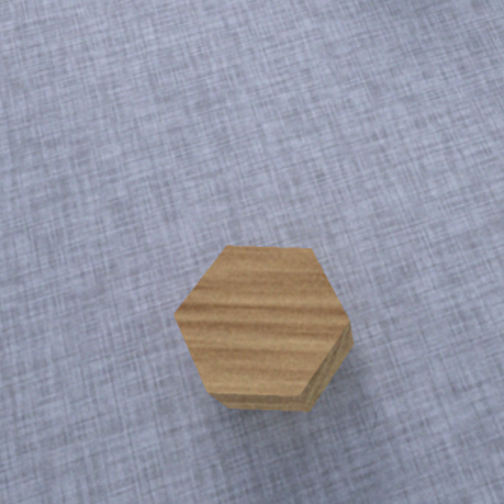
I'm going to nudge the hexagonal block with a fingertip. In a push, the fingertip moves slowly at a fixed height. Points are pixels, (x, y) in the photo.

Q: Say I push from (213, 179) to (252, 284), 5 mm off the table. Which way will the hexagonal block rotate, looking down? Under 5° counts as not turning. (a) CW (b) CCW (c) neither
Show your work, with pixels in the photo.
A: In the photo, it goes mostly down.
The center of mass is at (269, 330). Projected to the push's height, it's at (273, 337).
The push's line passes through the center of mass.
Pushing down, through the center of mass, slides it with almost no turn.
Answer: c
